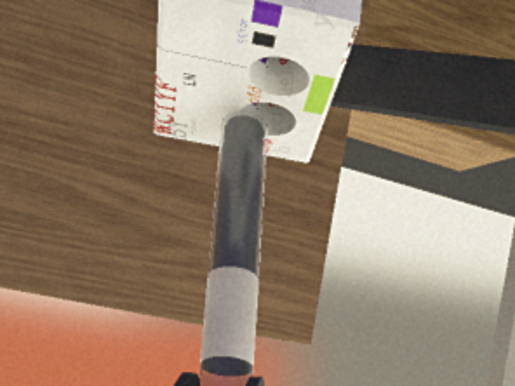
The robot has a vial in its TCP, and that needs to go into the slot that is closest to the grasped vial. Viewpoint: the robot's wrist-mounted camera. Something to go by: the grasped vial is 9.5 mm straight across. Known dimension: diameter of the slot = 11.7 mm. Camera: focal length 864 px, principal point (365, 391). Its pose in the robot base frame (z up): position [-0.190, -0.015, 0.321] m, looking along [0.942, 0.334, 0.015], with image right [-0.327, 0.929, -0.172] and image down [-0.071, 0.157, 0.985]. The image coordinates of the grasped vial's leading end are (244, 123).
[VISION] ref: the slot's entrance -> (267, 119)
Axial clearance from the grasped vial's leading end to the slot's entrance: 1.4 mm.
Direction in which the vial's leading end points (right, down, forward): [0.01, -0.93, 0.36]
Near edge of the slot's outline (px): (270, 102)
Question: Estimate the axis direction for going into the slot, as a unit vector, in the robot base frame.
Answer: [0.32, 0.00, -0.95]
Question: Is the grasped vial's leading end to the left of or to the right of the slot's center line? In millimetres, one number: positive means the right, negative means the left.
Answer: -4.5
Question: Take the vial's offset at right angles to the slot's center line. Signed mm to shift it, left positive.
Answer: -4.5 mm
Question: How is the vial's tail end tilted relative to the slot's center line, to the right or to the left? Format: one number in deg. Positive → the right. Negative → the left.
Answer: +2
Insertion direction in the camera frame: [0.06, -0.96, 0.28]
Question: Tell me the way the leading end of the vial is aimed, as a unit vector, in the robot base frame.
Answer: [0.40, -0.02, -0.91]
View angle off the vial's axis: 52 degrees
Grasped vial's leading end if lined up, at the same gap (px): (267, 125)
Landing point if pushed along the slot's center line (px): (245, 118)
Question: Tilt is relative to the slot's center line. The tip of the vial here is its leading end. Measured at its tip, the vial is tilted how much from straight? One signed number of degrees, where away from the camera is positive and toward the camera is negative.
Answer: +5°
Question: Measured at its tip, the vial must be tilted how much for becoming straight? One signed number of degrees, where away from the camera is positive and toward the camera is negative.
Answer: -5°
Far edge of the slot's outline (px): (265, 135)
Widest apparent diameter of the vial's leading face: 42 px
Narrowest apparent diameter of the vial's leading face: 27 px
